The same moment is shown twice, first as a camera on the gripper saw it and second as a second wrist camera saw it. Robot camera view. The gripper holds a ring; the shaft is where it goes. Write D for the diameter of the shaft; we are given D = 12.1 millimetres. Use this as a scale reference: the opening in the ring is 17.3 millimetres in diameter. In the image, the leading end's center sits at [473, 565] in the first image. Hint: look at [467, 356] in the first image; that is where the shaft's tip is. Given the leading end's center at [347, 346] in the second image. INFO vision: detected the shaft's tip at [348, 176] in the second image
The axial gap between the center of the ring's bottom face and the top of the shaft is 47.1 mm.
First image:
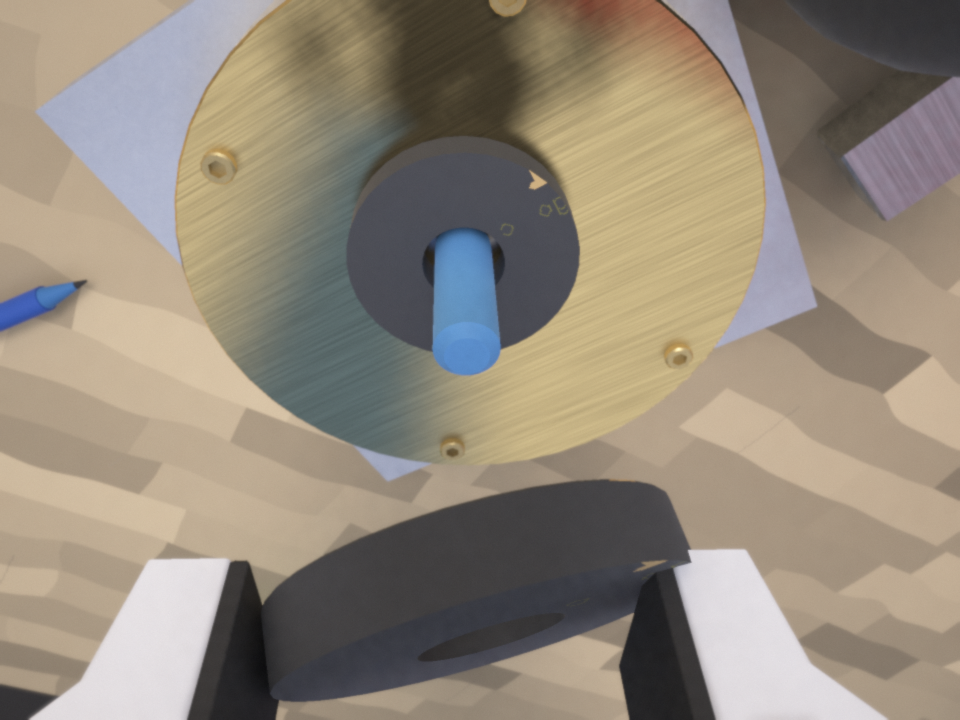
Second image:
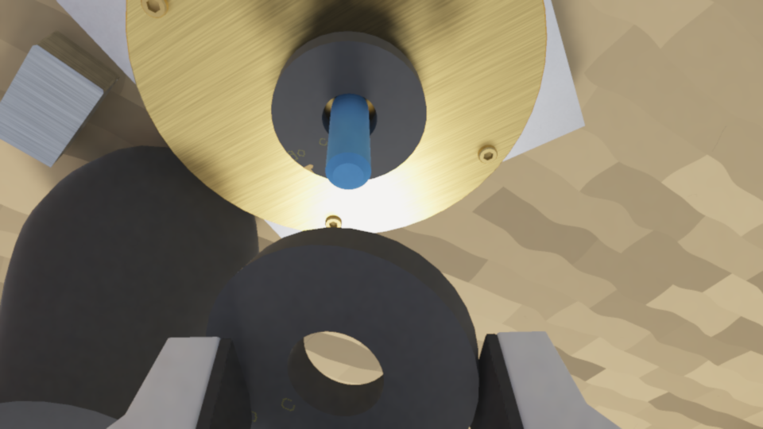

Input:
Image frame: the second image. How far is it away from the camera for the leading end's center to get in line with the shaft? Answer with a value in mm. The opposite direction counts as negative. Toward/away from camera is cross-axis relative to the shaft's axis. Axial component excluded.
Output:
-6
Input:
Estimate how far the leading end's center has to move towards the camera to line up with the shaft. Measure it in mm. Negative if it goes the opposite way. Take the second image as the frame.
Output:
6
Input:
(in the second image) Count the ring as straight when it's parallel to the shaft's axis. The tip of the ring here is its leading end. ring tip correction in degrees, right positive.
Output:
-14
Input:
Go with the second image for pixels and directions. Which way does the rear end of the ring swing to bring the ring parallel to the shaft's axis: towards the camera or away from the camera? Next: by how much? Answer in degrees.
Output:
away, 21°
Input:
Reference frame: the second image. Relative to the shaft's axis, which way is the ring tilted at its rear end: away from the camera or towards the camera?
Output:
towards
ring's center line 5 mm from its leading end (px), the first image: [484, 607]
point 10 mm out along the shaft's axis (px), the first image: [468, 394]
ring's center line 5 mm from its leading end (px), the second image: [340, 363]
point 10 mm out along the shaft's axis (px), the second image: [347, 199]
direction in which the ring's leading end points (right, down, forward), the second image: [0.20, -0.32, 0.93]
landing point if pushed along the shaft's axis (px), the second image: [350, 194]
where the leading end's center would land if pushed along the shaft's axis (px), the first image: [465, 328]
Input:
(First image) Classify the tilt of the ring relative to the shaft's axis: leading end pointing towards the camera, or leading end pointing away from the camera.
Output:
towards
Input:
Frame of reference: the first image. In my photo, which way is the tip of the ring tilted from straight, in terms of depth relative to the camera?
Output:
Toward the camera
